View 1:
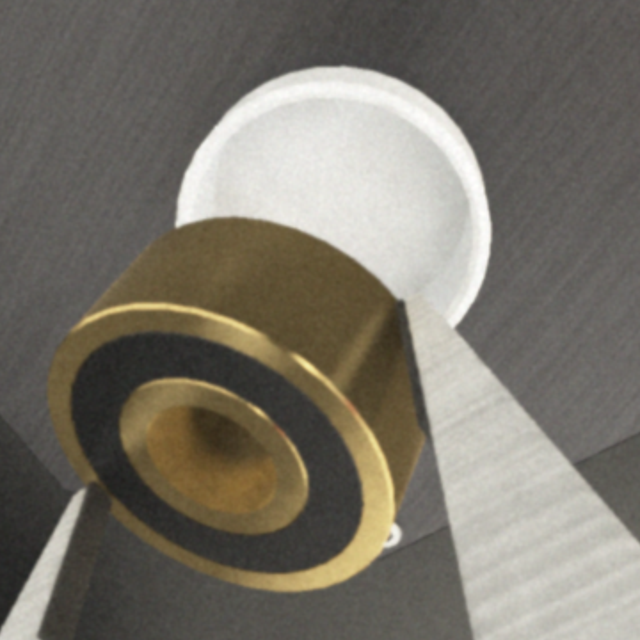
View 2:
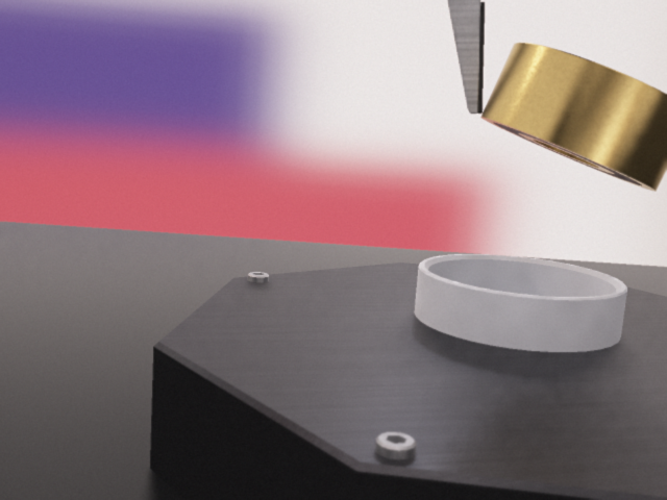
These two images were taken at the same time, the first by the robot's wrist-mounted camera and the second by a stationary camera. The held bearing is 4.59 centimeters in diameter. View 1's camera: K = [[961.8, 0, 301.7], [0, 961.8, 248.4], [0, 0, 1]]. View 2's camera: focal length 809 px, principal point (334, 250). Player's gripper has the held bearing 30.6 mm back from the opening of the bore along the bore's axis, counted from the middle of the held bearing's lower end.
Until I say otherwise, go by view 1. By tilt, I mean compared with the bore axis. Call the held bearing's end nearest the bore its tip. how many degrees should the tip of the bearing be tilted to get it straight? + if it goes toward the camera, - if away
-16°

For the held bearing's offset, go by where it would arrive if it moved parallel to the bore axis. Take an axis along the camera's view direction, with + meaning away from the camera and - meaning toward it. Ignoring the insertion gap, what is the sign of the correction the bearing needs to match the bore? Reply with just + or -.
-

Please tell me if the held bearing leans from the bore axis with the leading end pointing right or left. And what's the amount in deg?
11 deg right

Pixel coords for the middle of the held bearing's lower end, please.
(271, 361)

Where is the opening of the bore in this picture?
(330, 238)

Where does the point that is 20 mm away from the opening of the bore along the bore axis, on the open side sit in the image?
(317, 288)

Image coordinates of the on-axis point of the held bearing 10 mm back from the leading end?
(242, 409)

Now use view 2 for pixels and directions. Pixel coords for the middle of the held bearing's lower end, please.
(565, 153)

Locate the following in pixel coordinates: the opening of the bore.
(520, 273)

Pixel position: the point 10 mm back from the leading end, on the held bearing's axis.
(584, 116)

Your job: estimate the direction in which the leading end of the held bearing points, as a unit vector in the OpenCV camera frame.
[-0.39, 0.90, 0.18]

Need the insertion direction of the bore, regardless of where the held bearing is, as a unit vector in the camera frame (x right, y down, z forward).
[-0.07, 0.98, 0.18]

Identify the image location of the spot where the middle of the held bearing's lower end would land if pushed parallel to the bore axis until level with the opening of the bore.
(551, 274)

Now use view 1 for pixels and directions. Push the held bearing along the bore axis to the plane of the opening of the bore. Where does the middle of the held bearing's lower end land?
(298, 274)
